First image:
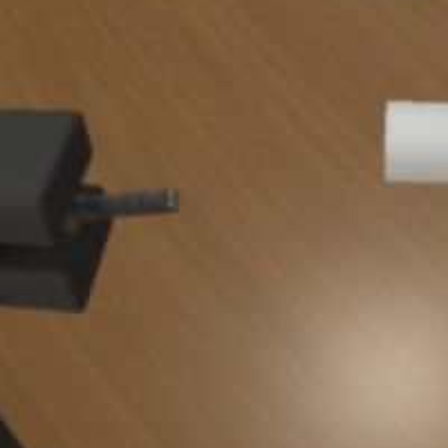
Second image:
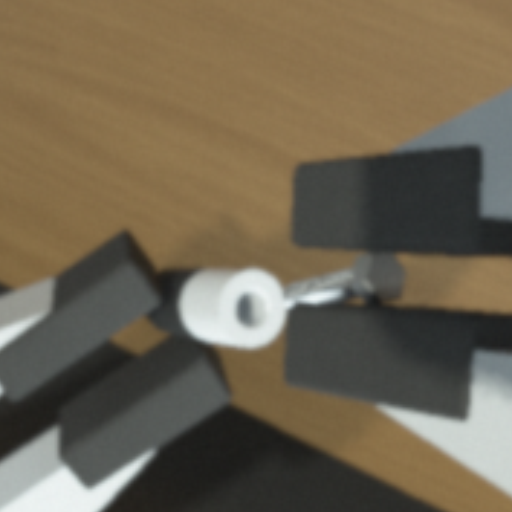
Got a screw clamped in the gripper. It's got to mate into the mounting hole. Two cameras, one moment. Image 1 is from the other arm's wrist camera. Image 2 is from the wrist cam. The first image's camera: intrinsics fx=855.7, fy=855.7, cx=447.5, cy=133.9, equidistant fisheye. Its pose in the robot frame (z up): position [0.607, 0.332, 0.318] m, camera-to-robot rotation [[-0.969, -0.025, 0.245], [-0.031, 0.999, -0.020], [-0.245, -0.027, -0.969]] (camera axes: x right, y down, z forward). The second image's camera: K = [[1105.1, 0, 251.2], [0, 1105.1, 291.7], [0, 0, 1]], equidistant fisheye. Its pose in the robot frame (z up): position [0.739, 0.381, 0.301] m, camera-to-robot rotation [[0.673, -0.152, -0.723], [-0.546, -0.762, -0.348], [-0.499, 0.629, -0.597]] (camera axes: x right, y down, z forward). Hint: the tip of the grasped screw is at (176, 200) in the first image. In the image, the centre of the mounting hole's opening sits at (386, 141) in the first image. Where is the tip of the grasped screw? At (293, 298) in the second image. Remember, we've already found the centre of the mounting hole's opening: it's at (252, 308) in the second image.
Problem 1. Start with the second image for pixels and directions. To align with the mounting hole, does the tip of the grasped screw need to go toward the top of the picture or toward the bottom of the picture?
down
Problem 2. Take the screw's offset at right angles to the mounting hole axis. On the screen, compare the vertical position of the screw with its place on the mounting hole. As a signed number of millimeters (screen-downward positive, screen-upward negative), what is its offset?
-1.6 mm
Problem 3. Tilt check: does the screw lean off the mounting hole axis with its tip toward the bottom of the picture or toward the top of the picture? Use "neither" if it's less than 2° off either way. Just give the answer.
down
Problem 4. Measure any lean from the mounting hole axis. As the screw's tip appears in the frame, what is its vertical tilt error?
Tip tilted down
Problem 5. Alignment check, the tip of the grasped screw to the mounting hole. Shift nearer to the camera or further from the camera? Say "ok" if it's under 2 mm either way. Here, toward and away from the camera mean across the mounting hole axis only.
further
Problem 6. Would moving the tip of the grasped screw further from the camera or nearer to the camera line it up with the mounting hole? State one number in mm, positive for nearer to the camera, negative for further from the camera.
-9.3
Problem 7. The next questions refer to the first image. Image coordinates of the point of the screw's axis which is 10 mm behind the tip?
(101, 207)
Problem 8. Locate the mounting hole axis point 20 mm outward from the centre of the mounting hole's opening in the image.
(223, 136)
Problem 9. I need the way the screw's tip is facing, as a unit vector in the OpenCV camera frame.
[0.99, -0.10, -0.06]
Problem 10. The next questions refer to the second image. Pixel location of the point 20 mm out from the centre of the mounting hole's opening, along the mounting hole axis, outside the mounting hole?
(343, 318)
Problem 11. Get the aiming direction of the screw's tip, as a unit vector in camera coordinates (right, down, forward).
[-0.50, 0.13, 0.86]
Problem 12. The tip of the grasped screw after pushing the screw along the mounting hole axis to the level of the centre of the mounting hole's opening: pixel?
(187, 289)
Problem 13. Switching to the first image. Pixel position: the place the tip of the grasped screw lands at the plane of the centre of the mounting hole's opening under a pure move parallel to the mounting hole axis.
(383, 208)
